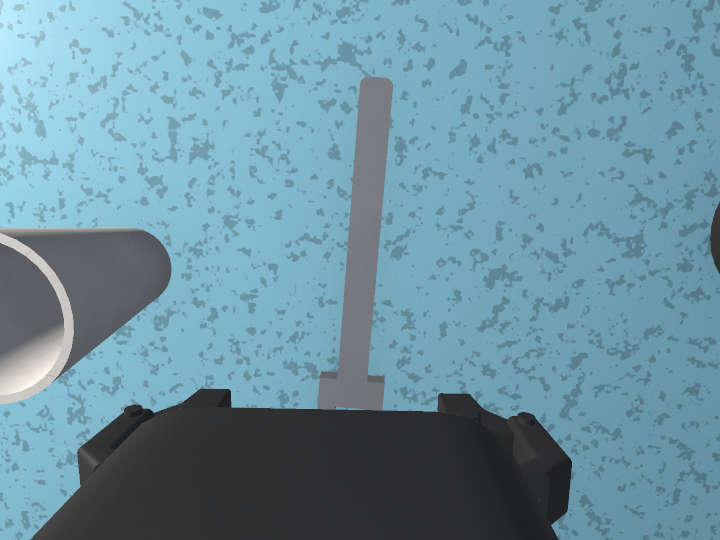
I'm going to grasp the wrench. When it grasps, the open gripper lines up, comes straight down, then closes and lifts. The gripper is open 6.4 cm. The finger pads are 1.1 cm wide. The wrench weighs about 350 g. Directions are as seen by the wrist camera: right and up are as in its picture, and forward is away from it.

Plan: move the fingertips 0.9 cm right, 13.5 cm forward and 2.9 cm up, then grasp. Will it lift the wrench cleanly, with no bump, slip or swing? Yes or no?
Yes

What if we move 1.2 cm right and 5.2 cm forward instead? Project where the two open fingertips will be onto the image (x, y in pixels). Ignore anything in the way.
[292, 371] and [445, 374]

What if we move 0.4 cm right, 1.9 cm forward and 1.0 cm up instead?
[256, 362] and [439, 366]

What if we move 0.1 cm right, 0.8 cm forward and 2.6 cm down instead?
[241, 477] and [436, 481]

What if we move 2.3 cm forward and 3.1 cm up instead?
[248, 301] and [427, 304]

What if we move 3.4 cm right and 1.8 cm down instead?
[341, 462] and [548, 467]

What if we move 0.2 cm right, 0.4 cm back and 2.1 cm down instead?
[235, 478] and [447, 483]

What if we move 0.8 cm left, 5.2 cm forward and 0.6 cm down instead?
[244, 386] and [397, 388]
